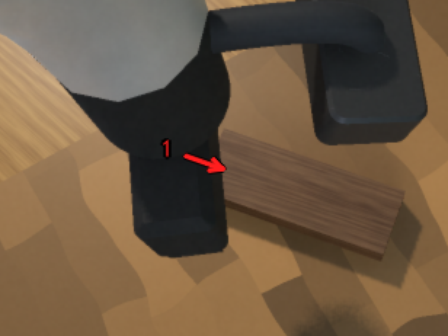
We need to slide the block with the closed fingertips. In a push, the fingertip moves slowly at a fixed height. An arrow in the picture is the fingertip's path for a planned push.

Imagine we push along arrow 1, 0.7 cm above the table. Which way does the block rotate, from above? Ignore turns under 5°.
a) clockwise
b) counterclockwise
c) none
c
